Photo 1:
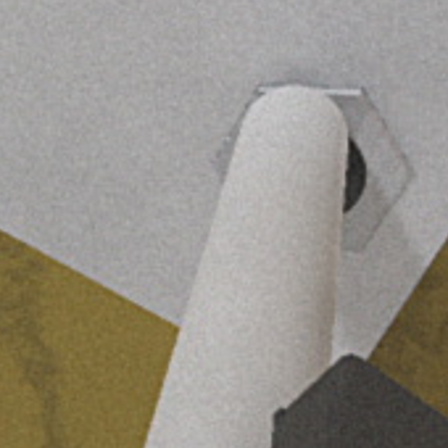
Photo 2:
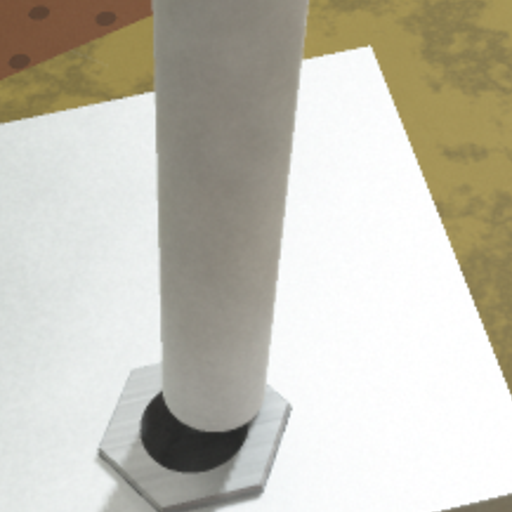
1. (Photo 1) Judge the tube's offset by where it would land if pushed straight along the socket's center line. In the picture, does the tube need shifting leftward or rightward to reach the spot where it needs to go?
It needs shifting rightward.

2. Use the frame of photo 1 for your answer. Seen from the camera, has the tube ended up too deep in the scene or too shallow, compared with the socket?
Too shallow

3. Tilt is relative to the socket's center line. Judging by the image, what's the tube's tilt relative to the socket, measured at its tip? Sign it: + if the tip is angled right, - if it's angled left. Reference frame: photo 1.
-3°

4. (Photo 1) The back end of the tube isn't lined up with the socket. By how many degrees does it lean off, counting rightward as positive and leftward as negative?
+3°

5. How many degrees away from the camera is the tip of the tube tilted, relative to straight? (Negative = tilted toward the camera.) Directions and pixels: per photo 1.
7°

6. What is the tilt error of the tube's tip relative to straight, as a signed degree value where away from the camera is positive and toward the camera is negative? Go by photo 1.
+7°

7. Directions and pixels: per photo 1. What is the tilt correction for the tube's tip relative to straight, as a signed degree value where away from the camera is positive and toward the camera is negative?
-7°
